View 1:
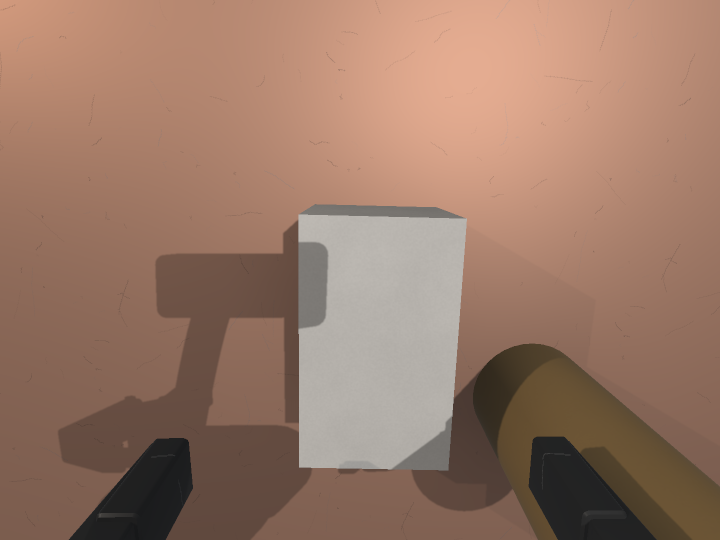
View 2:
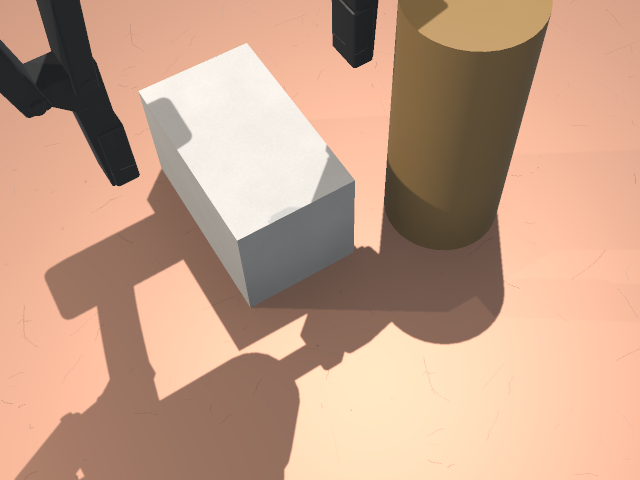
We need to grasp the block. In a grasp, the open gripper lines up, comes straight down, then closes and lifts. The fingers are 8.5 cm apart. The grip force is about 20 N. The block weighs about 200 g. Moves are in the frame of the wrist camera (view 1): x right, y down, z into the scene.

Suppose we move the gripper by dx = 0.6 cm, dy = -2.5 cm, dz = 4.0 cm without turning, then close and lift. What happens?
It's held firmly, and lifts cleanly.

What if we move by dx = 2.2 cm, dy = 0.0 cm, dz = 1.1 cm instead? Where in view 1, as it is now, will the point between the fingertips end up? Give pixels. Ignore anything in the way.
(441, 445)

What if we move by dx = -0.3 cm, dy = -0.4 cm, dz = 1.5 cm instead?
(349, 425)
